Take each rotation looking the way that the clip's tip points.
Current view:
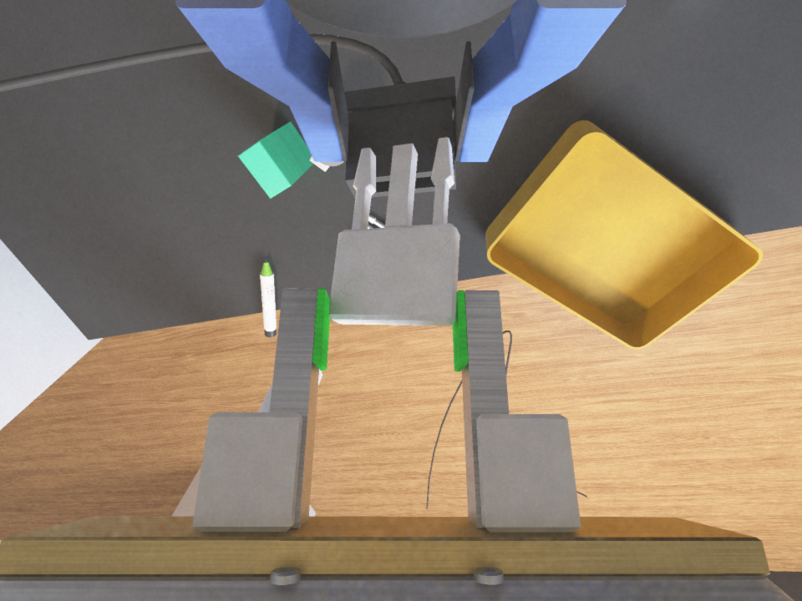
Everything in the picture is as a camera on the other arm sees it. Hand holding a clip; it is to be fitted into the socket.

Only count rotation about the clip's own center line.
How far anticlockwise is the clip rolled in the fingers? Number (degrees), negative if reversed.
20
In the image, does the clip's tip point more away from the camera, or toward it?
Away
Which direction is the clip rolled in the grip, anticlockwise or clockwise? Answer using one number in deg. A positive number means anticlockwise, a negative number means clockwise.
20
